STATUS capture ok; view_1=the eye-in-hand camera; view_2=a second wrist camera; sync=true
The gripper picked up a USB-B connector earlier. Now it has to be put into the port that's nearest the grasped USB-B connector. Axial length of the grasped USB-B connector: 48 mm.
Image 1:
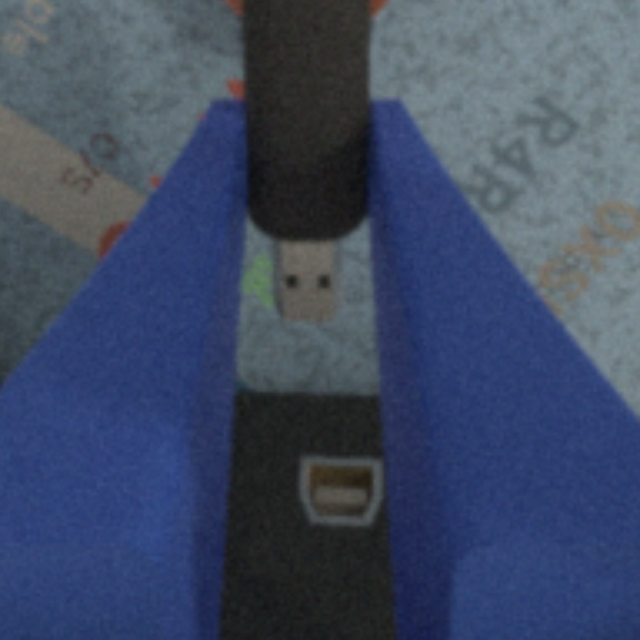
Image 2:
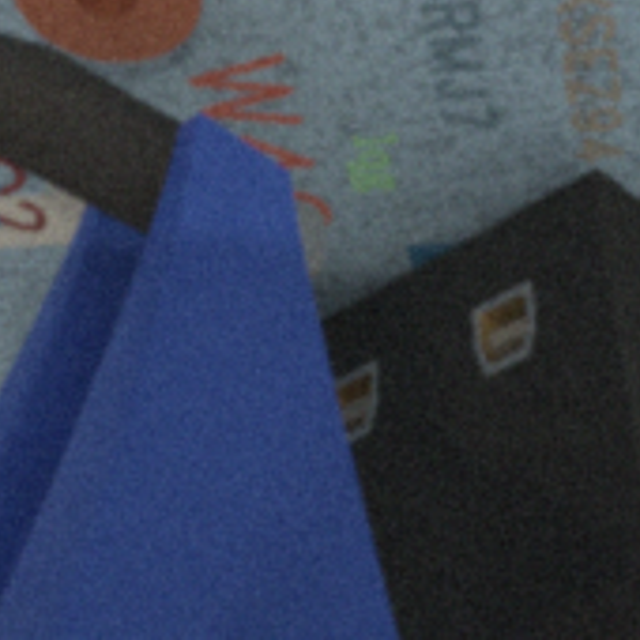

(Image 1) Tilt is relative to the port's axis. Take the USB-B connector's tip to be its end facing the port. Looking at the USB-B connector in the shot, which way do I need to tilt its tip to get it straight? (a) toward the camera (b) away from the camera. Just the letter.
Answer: a
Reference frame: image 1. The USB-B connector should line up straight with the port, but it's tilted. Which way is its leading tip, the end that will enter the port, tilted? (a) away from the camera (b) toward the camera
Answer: a
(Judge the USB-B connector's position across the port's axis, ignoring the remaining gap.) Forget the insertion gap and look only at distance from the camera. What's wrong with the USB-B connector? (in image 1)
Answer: Too close to the camera.
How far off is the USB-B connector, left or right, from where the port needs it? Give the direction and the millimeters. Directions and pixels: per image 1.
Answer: 4.0 mm left
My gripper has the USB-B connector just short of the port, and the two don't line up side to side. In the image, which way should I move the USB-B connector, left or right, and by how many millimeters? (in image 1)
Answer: Right, 4.0 mm
